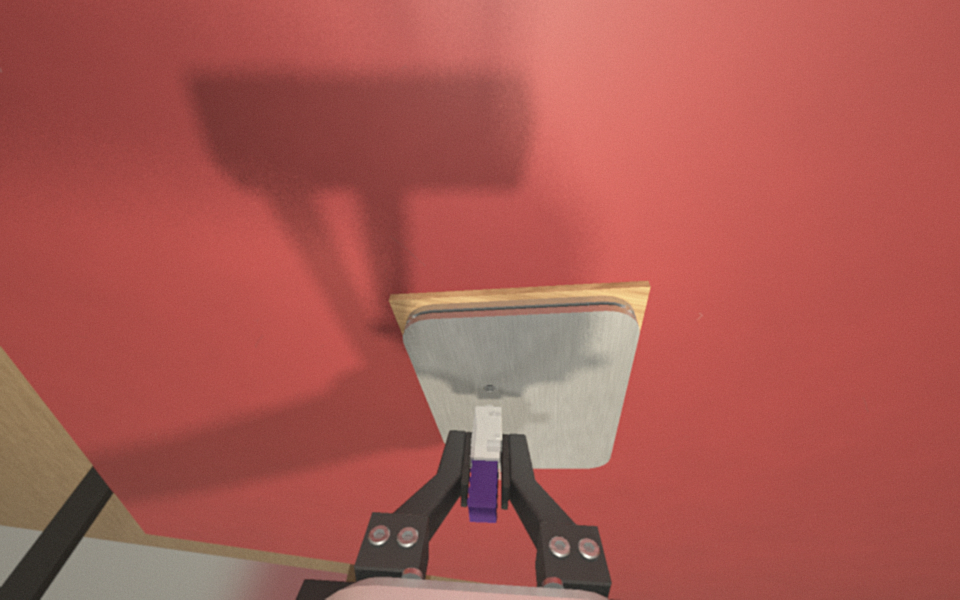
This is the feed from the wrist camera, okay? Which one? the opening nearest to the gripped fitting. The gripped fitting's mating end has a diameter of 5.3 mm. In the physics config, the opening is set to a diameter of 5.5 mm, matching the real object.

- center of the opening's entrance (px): (489, 388)
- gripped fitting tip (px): (489, 408)
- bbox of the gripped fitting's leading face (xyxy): [483, 404, 495, 412]
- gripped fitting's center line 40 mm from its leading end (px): (483, 495)
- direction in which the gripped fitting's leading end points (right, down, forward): [0.07, -0.53, 0.84]
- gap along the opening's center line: 7.8 mm
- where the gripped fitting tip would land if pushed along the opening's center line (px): (490, 393)
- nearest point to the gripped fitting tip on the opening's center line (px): (489, 404)

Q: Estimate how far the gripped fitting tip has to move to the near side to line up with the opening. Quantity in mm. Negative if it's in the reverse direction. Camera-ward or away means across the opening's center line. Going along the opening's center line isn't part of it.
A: 3.7

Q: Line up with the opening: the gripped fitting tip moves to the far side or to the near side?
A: near side

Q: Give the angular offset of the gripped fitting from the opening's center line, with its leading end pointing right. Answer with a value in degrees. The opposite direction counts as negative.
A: 1

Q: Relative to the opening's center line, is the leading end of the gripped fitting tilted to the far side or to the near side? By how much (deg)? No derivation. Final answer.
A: far side, 12°
